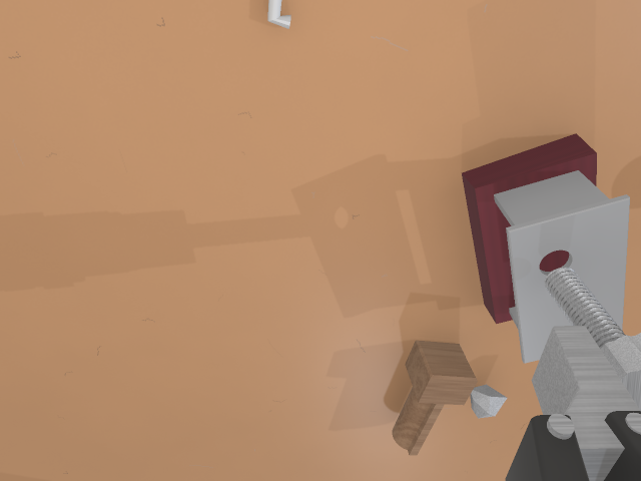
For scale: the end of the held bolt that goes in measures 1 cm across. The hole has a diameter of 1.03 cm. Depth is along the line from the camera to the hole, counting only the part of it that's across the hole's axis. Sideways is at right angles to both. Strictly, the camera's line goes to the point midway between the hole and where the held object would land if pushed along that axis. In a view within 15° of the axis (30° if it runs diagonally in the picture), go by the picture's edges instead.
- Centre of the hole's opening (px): [555, 263]
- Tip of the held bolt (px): [559, 278]
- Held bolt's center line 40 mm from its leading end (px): [636, 383]
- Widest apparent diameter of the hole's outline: 35 px
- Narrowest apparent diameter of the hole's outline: 23 px
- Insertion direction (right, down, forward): [-0.03, -0.57, 0.82]
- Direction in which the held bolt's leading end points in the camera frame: [-0.06, -0.57, 0.82]
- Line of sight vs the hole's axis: 46 degrees
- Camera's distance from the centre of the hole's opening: 16.9 cm
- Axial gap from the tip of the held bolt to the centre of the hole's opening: 5.5 mm
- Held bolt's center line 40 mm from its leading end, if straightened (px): [633, 383]
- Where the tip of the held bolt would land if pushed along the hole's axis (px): [551, 267]

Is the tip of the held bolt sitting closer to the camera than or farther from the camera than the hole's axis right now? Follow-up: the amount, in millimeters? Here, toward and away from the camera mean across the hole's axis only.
Farther, 0.9 mm

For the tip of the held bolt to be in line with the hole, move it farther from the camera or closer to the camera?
Closer
